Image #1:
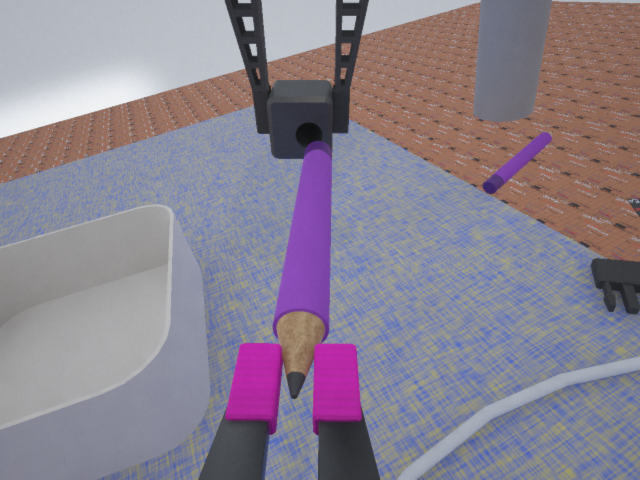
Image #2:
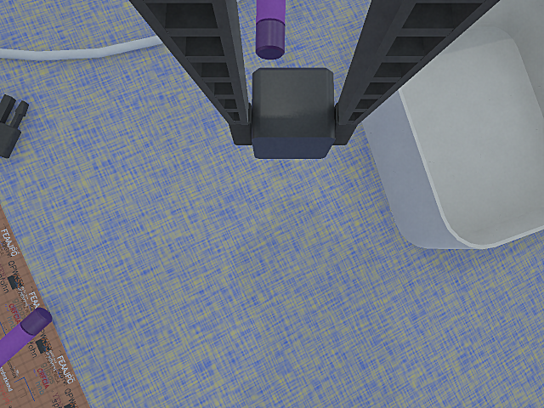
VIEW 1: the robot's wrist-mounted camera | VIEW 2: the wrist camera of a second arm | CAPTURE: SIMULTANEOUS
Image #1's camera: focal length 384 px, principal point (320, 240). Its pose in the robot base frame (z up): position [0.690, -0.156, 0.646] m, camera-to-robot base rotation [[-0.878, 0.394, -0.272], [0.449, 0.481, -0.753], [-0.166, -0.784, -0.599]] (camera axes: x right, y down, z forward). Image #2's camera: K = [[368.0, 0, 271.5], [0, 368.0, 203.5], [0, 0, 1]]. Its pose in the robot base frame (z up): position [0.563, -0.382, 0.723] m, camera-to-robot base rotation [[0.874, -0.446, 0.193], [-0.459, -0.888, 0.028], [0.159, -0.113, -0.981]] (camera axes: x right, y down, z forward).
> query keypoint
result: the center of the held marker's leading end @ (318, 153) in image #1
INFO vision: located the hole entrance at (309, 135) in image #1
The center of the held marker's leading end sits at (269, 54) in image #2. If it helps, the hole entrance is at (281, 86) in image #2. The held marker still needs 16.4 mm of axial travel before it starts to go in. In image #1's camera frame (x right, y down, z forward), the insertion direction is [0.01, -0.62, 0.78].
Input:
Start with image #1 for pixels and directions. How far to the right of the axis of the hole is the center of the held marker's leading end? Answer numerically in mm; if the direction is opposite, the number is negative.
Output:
5

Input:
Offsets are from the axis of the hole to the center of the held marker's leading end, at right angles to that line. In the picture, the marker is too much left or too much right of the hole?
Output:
Too much right

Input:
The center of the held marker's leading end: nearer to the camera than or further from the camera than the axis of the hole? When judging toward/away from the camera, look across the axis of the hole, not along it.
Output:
further

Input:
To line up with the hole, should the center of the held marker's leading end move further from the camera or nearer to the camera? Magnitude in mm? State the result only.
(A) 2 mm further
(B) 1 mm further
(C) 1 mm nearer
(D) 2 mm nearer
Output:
D

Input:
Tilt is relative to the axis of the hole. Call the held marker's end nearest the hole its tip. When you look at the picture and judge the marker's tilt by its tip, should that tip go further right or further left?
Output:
The tip should go further left.

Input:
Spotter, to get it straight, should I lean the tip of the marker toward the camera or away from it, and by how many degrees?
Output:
Toward the camera, 5°

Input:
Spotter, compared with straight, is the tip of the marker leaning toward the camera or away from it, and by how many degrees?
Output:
Away from the camera, 5°

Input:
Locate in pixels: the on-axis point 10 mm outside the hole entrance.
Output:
(308, 143)

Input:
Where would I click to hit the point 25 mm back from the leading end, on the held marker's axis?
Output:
(316, 174)

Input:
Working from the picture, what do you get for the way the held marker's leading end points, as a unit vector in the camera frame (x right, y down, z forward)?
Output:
[0.03, -0.55, 0.84]

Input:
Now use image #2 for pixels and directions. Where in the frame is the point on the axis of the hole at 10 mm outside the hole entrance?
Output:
(281, 65)

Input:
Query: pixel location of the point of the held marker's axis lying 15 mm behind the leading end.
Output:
(270, 22)

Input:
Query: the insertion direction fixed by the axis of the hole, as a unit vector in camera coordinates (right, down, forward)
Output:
[0.00, 0.99, -0.13]

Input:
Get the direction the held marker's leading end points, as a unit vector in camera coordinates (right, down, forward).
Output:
[-0.02, 1.00, -0.04]

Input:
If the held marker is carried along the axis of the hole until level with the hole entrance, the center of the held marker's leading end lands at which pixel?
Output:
(269, 88)

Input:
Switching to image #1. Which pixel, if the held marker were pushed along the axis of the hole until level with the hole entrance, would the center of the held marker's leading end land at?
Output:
(318, 139)

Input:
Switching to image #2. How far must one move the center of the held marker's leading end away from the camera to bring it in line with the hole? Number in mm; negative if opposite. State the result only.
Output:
-2

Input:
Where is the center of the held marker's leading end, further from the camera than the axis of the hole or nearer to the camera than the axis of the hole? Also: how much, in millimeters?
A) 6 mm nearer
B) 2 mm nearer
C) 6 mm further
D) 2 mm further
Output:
D
